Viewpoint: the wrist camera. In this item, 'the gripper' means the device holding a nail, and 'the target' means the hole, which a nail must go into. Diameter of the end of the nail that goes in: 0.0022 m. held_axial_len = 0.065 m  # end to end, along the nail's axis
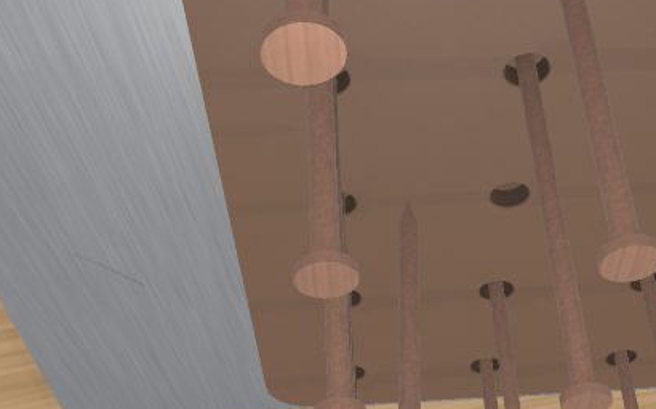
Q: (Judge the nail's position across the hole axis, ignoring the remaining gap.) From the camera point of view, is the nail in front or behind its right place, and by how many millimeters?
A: In front, 16.1 mm

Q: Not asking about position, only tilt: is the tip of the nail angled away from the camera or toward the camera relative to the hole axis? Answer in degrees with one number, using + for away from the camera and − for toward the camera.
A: 2

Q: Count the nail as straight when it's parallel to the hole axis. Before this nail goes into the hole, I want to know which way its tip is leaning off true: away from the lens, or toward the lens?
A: Away from the lens

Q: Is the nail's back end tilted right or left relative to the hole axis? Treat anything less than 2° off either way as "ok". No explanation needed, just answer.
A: Left

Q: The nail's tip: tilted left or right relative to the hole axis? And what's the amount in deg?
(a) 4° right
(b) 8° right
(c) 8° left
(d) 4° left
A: a
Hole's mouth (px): x=509, y=195
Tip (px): x=408, y=200
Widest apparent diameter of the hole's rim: 39 px
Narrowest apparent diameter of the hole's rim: 24 px
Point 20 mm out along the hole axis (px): x=529, y=325
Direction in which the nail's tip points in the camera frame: [0.00, -0.83, 0.56]
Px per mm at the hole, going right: 7.7
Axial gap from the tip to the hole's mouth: 11.2 mm
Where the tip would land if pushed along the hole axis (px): x=401, y=126
